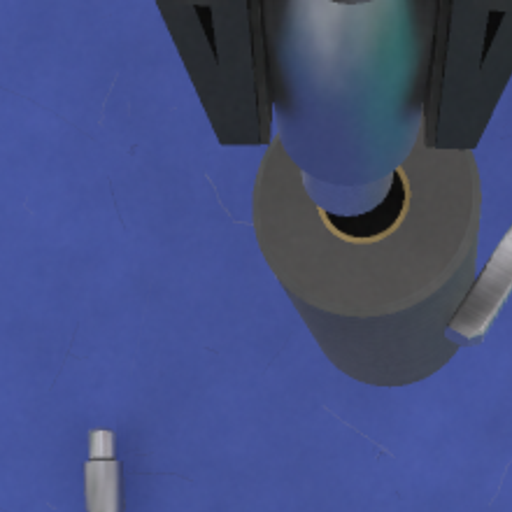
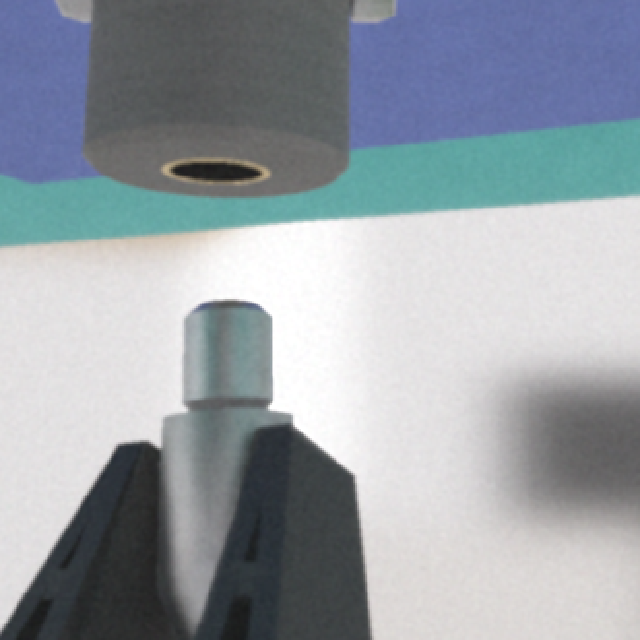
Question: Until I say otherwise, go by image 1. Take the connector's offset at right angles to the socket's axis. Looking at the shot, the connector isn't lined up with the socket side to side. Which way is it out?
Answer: Left

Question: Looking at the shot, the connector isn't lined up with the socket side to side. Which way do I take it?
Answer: Right

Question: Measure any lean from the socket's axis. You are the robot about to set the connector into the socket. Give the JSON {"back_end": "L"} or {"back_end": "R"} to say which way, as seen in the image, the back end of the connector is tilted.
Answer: {"back_end": "R"}

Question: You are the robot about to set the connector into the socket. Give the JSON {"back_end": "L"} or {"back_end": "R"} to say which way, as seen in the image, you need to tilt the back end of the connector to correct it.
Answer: {"back_end": "L"}

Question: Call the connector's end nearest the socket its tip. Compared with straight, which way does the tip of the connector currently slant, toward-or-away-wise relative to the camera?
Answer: Toward the camera

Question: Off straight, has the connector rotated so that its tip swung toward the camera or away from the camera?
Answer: Toward the camera

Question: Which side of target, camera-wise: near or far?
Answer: Near.

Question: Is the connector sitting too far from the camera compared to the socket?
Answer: No
